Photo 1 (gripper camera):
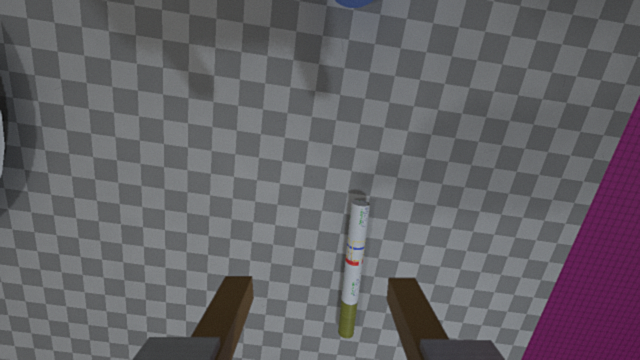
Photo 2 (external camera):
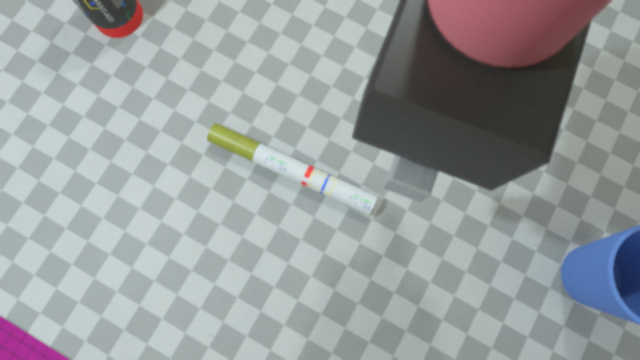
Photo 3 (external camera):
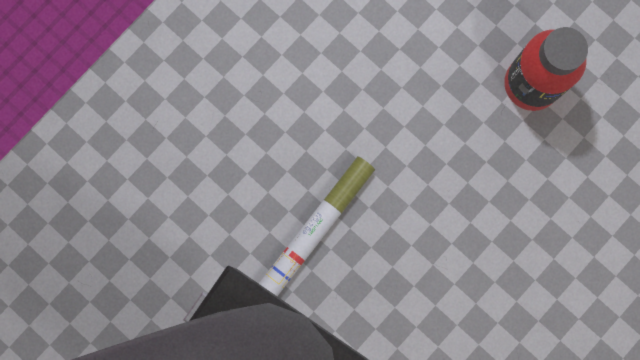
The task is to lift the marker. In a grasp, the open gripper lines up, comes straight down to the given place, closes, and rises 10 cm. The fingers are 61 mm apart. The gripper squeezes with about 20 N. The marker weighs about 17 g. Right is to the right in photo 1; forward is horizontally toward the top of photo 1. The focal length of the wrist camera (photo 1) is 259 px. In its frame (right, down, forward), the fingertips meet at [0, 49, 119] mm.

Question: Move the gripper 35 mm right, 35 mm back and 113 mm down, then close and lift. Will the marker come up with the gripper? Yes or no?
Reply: Yes

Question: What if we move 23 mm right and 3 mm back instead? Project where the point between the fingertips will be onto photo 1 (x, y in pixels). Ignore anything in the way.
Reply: [369, 290]

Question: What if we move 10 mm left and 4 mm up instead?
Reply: [298, 291]
